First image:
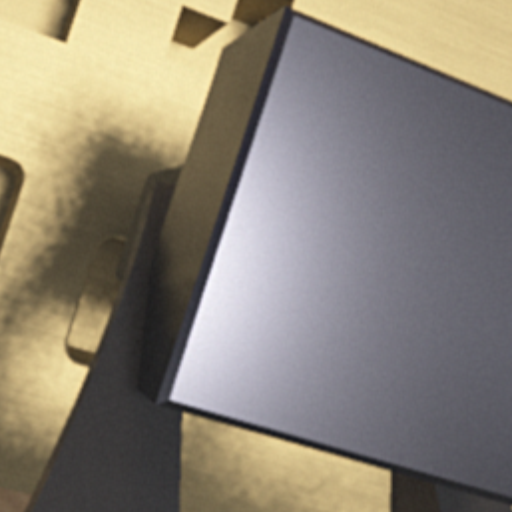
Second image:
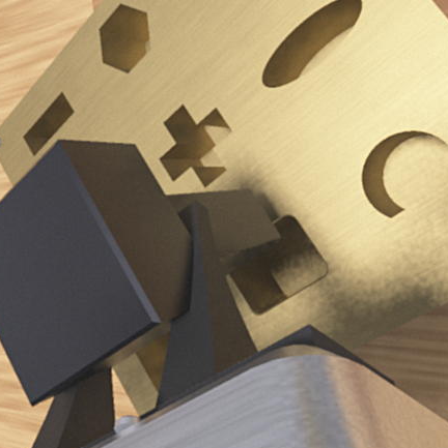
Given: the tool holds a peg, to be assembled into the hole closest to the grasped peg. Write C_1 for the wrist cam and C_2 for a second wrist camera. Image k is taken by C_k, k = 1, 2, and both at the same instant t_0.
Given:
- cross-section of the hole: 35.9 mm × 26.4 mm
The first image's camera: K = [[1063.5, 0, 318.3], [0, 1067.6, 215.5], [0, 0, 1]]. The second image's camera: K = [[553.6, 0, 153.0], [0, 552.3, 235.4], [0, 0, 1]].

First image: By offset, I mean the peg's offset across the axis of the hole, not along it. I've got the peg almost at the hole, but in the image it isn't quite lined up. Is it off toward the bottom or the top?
top
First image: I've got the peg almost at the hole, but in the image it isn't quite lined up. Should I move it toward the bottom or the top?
bottom
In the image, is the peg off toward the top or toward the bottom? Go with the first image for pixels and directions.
Top
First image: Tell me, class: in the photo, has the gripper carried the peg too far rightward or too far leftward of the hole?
It has carried it too far rightward.
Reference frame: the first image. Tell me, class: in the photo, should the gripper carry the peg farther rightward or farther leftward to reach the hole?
It should carry it farther leftward.
